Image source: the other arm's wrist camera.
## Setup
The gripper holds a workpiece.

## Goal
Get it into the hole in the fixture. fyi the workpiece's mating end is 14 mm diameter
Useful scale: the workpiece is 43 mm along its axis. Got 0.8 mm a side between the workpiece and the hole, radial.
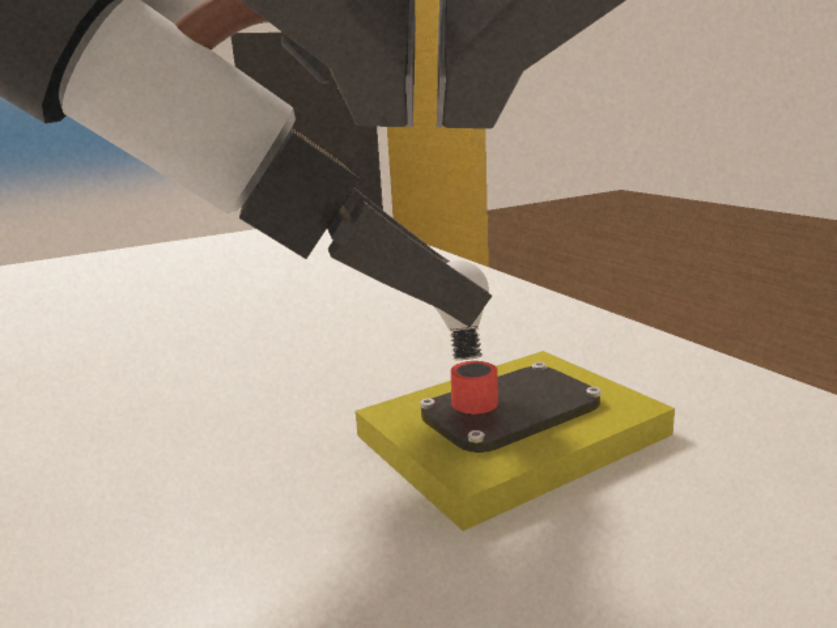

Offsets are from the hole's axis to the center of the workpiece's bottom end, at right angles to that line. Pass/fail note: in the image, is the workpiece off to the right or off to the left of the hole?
Off to the left
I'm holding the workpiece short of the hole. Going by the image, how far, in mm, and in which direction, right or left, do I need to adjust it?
2.5 mm, right
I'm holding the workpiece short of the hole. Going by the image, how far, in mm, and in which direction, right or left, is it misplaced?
2.5 mm, left
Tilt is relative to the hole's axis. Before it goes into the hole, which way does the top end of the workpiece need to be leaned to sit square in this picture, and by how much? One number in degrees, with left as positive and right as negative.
-6°
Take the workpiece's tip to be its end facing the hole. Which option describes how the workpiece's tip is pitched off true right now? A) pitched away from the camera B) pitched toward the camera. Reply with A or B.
B
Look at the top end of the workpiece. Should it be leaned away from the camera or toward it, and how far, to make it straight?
Toward the camera, 16 degrees
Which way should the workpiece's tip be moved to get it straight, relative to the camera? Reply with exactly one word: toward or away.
away
